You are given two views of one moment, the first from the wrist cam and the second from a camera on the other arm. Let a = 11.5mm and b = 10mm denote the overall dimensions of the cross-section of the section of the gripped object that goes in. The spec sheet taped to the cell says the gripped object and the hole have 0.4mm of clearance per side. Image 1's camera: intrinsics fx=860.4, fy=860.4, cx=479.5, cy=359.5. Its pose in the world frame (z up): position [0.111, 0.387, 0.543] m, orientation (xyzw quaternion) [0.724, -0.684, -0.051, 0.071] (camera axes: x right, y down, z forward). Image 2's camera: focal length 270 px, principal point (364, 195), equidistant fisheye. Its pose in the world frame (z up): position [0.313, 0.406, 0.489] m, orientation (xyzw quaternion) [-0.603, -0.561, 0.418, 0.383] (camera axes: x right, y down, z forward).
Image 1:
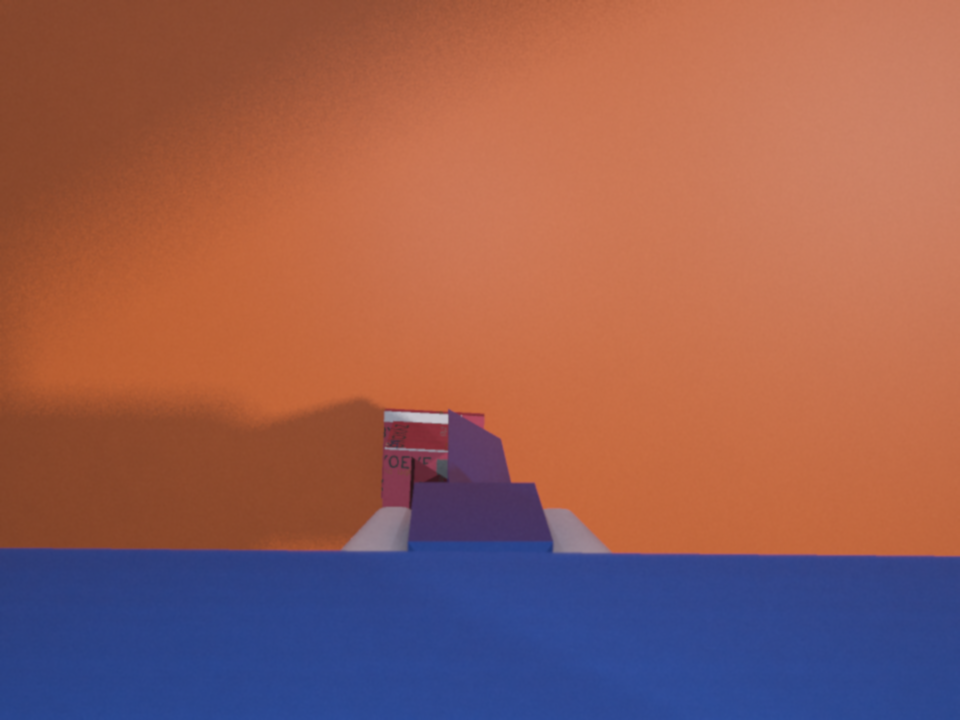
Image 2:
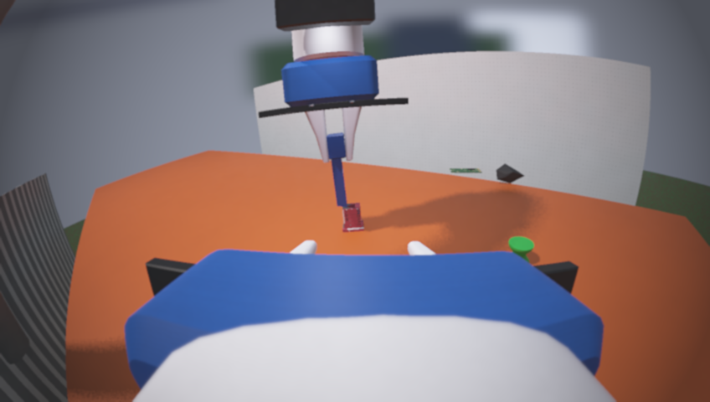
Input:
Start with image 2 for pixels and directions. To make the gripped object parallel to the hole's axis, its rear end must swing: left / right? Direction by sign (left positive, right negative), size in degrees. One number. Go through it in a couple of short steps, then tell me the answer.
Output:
Tip at (343, 205)
50 mm back along its center line: (337, 155)
If it were straight, that would be at (338, 155)
The difference has a component of 0.8 px left
At about 1.08 px/mm, that's 0.8 / 1.08 = 0.7 mm
Its rear end leans asin(0.7 / 50) = 1° that way, so its tip points right
=> -1
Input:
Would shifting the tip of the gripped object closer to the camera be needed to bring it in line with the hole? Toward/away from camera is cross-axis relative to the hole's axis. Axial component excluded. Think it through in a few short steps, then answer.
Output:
Image 2: tip at (343, 205), hole at (351, 206)
Image 1: tip at (465, 438), hole at (428, 489)
Let g be the gap along the axis, d the offset away from image 2's camera, and s the offset to the right in image 2
s ≈ -7.4 mm
In image 2 it looks 1.4 mm out along the axis: 0.92 g + 0.39 d + 0.01 s = 1.4
In image 1 it looks -10.0 mm out along the axis: 0.32 g + 0.94 d + 0.13 s = -10.0
Solving: g = 6.6 mm, d = -11.9 mm
=> No
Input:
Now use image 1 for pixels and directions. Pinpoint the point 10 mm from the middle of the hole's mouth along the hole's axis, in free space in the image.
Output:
(427, 506)
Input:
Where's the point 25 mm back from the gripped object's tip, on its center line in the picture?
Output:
(469, 480)
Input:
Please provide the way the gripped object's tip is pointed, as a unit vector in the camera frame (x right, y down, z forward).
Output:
[-0.04, -0.18, 0.98]
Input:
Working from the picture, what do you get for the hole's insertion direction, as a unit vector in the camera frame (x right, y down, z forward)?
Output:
[-0.02, -0.17, 0.98]
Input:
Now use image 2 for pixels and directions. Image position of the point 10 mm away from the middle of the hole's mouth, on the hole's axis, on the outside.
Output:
(350, 197)
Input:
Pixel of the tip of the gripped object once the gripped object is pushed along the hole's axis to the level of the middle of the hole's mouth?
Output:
(344, 211)
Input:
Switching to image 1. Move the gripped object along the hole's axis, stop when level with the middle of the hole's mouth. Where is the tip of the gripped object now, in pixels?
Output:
(465, 429)
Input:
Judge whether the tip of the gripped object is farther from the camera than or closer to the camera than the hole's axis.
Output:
Closer
